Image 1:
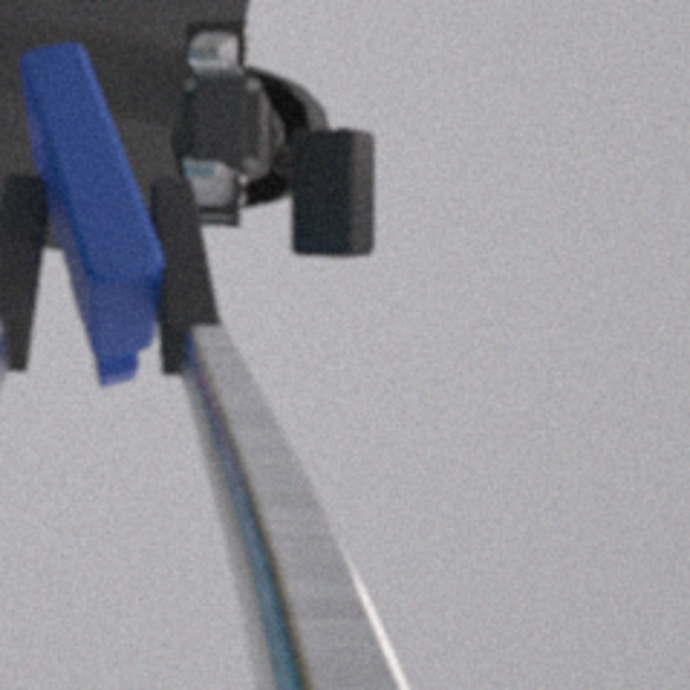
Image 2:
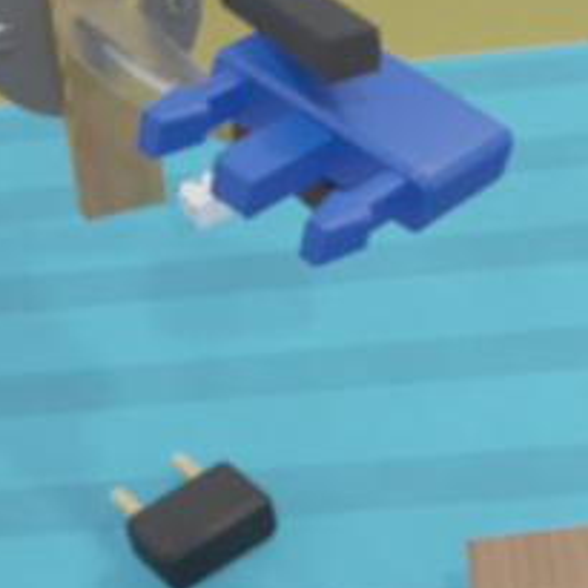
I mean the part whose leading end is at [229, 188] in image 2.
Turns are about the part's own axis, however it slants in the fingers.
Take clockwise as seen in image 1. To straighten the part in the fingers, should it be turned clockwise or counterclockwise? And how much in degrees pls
17° clockwise
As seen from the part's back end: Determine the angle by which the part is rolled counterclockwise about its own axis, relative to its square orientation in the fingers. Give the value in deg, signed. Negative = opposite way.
17
